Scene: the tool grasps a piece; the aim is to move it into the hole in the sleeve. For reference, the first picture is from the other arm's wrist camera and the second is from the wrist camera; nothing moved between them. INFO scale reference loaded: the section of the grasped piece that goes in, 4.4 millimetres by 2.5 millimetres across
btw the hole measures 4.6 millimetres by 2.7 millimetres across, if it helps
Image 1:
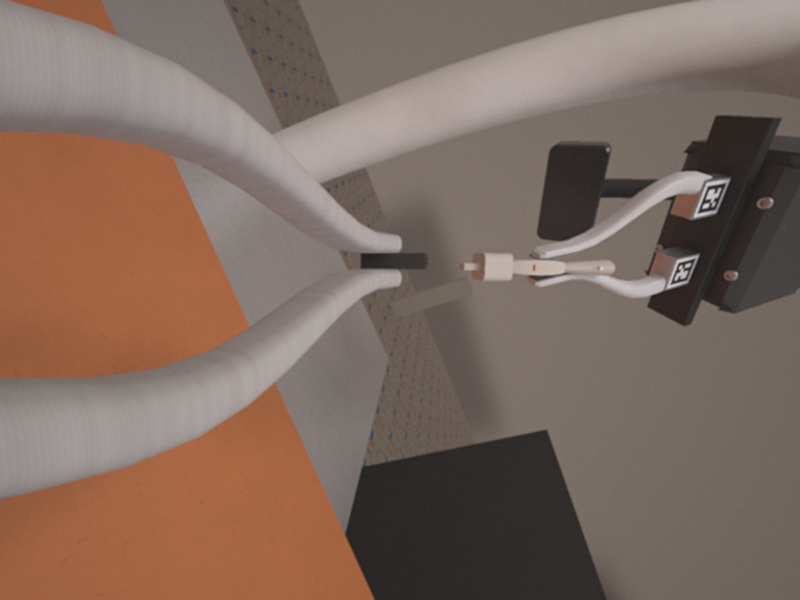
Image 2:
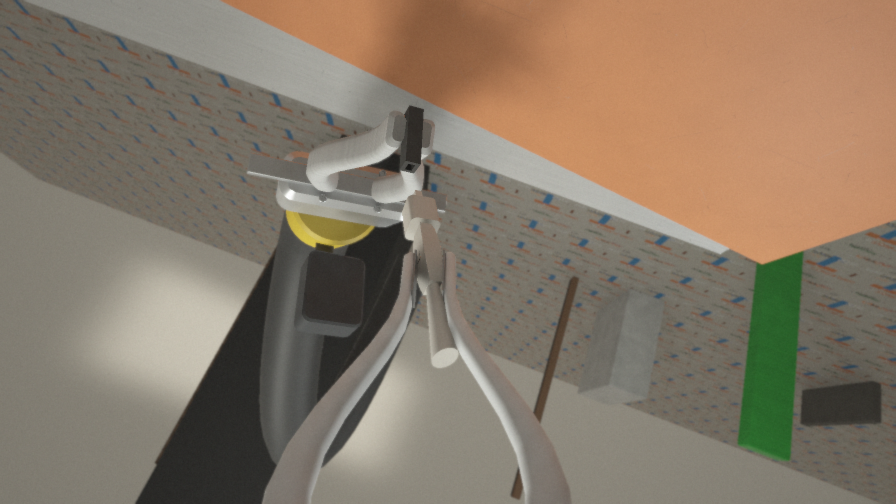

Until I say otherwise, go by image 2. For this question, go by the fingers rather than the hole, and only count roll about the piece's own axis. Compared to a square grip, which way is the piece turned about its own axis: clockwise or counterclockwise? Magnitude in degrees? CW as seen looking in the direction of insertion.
Can't tell exactly from this view: probably between 28° clockwise and 10° counterclockwise. A closer look or another angle would help.
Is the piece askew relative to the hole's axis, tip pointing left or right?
Left
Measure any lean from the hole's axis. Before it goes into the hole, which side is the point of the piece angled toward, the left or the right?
It's angled toward the left.
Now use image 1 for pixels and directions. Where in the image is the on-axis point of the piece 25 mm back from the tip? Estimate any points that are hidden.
x=519, y=267
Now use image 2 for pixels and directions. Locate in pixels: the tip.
x=416, y=194
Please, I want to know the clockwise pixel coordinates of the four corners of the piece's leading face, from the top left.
x=414, y=189, x=421, y=190, x=417, y=200, x=411, y=198
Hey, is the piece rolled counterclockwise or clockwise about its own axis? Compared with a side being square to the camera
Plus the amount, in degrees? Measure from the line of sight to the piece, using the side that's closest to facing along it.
Can't tell exactly from this view: probably between 48° clockwise and 9° clockwise. A closer look or another angle would help.
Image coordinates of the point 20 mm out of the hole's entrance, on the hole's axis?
x=406, y=216
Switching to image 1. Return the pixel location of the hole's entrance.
x=426, y=261
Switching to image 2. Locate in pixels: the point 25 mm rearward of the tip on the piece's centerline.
x=425, y=244
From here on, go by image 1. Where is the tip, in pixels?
x=461, y=266
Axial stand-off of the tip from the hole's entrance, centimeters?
1.27 cm
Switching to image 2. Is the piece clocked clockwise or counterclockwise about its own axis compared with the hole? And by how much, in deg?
Can't tell exactly from this view: probably between 6° clockwise and 33° counterclockwise. I'd look again from closer, or from another side.
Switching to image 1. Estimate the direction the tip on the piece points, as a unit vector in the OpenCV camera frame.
[-0.96, 0.02, -0.29]
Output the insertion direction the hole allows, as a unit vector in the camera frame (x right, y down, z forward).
[-0.99, -0.02, 0.17]
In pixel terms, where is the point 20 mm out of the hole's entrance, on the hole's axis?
x=482, y=261
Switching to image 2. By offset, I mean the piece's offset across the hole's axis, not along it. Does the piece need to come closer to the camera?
No.
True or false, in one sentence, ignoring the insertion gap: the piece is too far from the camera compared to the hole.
False, it is not too far from the camera.
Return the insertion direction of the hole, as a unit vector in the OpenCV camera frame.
[0.03, -0.94, 0.33]
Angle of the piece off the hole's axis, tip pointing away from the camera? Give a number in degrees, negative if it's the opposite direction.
25
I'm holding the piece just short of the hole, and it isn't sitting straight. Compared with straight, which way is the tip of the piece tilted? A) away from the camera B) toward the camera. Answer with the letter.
A
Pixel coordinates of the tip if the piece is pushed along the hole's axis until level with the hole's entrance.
x=418, y=163
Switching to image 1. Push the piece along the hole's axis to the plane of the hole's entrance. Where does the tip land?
x=427, y=266
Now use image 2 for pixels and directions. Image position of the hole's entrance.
x=409, y=167
